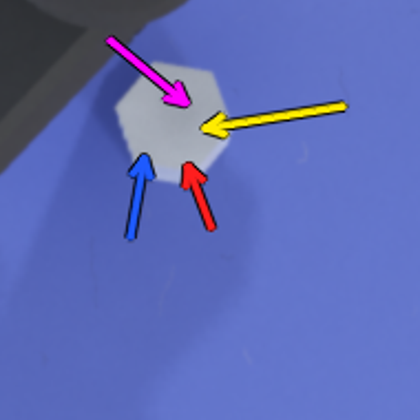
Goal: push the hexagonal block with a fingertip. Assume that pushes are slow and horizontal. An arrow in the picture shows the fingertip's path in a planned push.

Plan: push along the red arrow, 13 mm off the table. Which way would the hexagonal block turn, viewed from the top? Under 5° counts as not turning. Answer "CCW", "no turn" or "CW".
no turn
